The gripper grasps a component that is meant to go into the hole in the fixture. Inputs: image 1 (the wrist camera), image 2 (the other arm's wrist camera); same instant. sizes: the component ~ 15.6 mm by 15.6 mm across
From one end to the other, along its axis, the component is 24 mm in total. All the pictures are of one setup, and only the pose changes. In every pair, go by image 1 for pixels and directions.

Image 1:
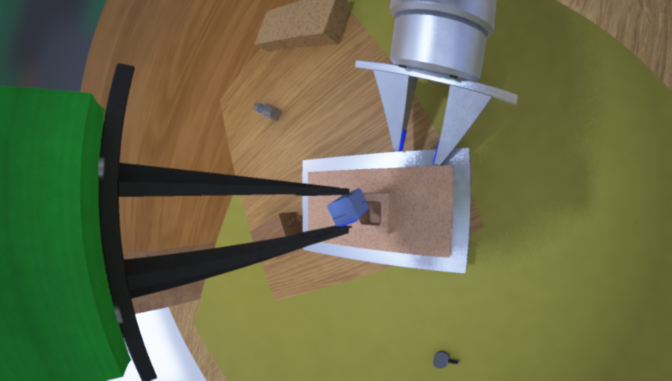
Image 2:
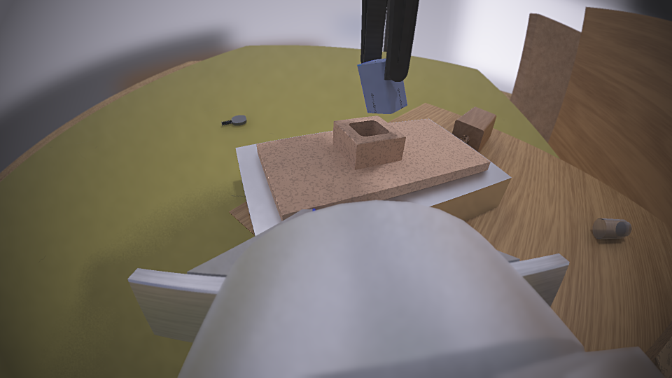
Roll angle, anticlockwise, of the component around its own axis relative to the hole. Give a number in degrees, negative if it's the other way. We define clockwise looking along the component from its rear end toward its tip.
+21
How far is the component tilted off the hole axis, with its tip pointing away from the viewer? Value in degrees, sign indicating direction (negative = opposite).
+10
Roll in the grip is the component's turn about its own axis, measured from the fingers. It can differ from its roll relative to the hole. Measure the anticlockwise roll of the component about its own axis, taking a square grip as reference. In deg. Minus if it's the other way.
+22
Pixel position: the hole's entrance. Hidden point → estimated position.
(370, 213)
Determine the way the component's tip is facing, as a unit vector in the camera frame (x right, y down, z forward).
[0.38, -0.22, 0.90]
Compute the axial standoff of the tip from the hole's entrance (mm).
14

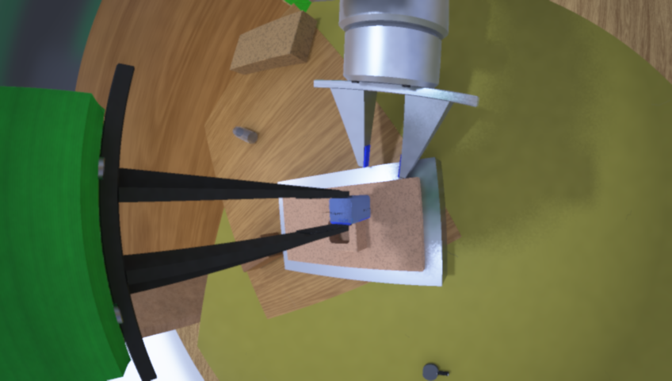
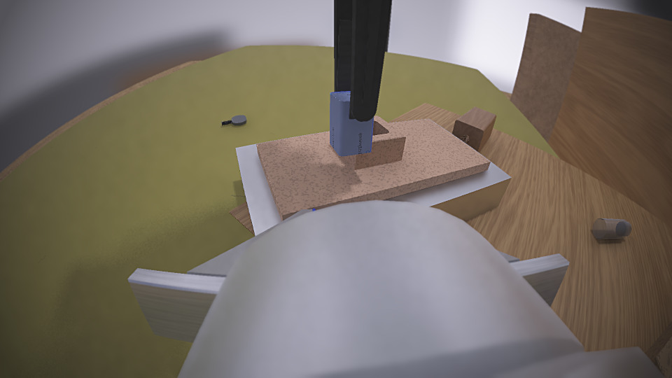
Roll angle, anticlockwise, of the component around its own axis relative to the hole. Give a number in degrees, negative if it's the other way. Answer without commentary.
-4
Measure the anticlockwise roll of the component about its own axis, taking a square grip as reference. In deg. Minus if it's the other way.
+1
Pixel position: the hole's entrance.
(338, 231)
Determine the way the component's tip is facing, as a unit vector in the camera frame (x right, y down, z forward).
[0.56, -0.06, 0.83]
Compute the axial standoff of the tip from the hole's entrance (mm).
1

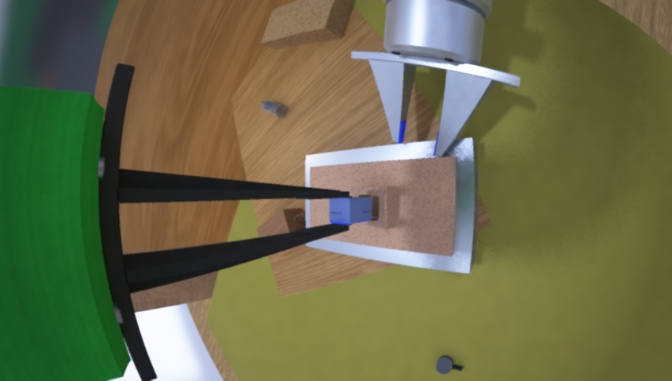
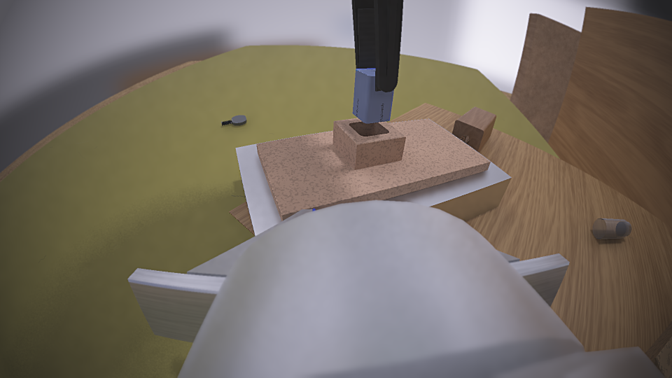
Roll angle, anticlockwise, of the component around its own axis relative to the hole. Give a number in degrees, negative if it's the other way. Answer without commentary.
0
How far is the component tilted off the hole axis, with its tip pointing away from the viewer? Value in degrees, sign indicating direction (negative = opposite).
0
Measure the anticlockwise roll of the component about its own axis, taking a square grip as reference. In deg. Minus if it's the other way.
0
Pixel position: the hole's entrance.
(367, 207)
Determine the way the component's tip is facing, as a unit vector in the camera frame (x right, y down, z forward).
[0.64, 0.00, 0.77]
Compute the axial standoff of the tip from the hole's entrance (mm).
6

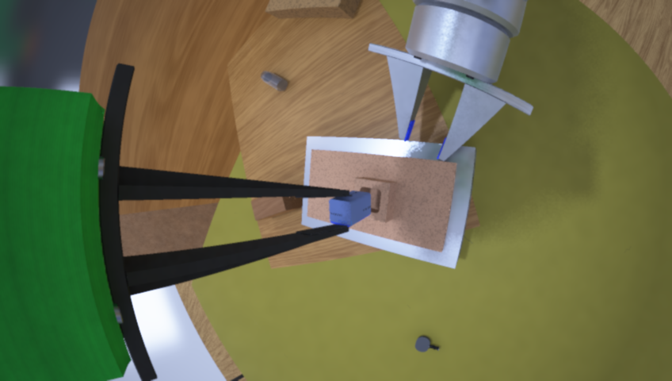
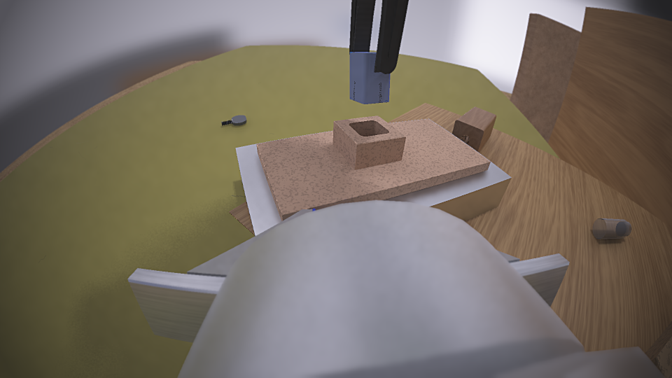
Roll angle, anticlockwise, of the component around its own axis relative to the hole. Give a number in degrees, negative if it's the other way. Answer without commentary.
+3
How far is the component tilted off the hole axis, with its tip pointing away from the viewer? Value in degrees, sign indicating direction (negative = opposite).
-3
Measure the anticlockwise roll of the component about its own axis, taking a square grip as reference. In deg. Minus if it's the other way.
-6
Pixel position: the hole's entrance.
(369, 199)
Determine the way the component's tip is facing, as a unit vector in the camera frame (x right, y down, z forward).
[0.59, -0.21, 0.78]
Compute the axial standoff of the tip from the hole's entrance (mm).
16
